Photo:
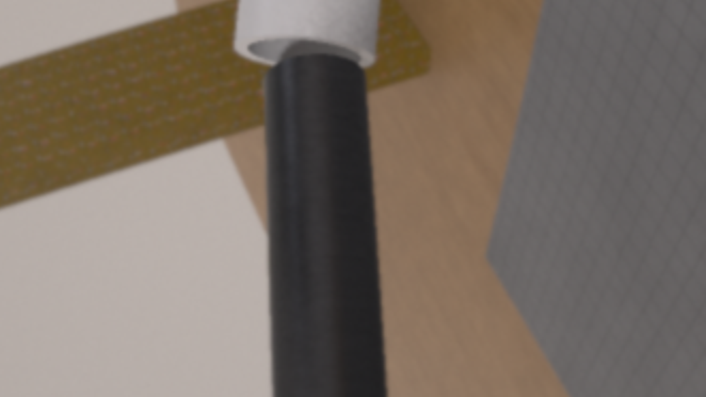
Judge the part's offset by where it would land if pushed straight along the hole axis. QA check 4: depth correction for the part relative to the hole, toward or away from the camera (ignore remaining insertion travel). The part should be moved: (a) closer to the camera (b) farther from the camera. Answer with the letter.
b
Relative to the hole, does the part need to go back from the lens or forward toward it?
Back from the lens, 2 mm.
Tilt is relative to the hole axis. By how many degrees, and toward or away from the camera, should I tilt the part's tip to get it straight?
17 degrees, toward the camera.
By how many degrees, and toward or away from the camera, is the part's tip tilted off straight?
17 degrees, away from the camera.
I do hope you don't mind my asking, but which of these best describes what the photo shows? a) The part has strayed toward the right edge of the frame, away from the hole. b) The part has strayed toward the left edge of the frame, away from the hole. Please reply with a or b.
a
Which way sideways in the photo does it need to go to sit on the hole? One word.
left
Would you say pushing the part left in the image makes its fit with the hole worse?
No
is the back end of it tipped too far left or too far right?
right
